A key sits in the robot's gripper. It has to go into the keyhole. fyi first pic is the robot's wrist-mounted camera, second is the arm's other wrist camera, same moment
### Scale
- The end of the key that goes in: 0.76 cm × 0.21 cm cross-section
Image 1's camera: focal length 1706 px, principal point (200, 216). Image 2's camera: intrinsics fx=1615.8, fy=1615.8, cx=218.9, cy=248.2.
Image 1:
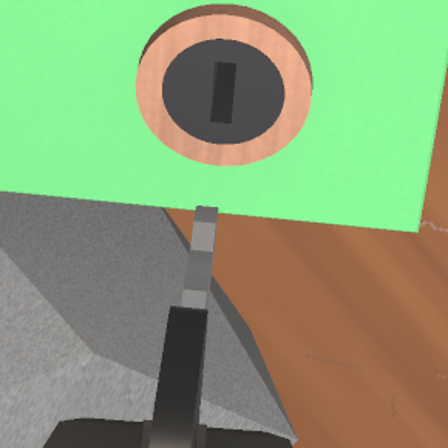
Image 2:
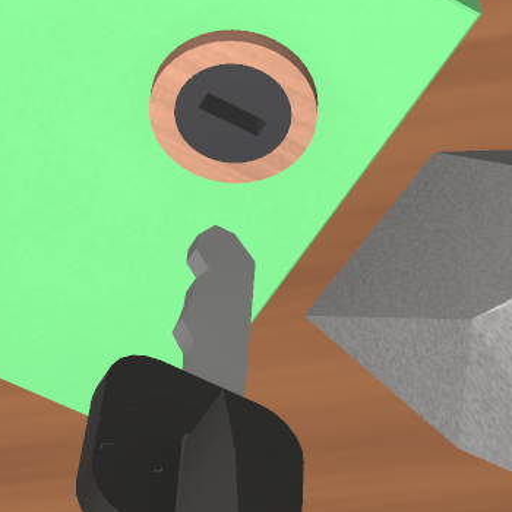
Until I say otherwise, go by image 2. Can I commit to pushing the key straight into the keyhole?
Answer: Yes. It's lined up and straight, so slide it straight in.
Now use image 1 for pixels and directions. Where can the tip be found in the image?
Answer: (206, 215)
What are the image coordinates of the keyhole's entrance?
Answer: (223, 92)
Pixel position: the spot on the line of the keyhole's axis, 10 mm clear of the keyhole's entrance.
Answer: (216, 142)
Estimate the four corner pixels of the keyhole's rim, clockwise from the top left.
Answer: (215, 61), (236, 63), (231, 123), (210, 121)
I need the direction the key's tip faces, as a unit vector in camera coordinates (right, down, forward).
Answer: [0.08, -0.58, 0.81]
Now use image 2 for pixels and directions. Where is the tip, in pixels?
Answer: (220, 236)
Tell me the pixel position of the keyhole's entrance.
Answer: (232, 114)
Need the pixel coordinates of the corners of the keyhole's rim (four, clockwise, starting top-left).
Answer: (207, 92), (267, 121), (257, 136), (198, 107)
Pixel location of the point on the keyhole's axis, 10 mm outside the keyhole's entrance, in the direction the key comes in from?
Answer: (227, 163)
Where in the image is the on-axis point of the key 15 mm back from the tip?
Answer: (209, 330)
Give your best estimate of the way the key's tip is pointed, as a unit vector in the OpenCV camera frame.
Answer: [0.07, -0.61, 0.79]
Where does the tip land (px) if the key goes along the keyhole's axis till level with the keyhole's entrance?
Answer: (232, 114)
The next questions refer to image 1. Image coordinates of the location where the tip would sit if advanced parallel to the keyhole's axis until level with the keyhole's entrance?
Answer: (223, 92)
